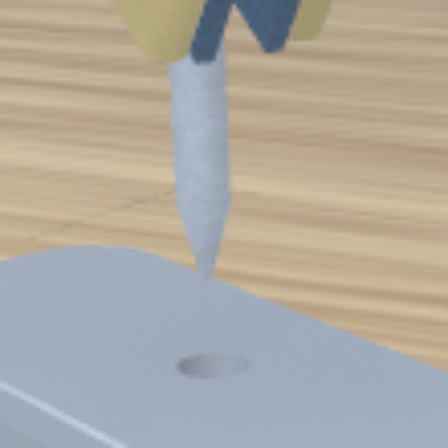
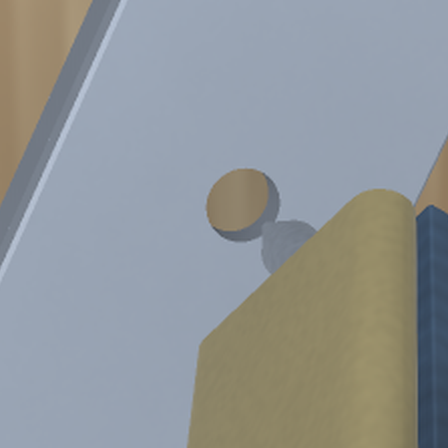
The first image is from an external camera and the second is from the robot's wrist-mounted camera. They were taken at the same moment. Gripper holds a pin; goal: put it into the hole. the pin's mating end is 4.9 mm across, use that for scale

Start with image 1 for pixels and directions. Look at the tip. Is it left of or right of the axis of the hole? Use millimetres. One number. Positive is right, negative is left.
0
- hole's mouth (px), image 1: (213, 365)
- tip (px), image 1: (207, 280)
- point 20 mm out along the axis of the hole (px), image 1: (205, 149)
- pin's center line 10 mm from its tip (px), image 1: (202, 171)
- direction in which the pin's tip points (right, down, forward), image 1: [0.05, 0.97, 0.22]
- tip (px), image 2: (266, 226)
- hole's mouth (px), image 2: (243, 205)
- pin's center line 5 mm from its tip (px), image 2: (283, 242)
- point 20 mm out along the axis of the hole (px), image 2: (311, 270)
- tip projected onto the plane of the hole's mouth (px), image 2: (241, 202)
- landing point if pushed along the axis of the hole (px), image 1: (210, 365)
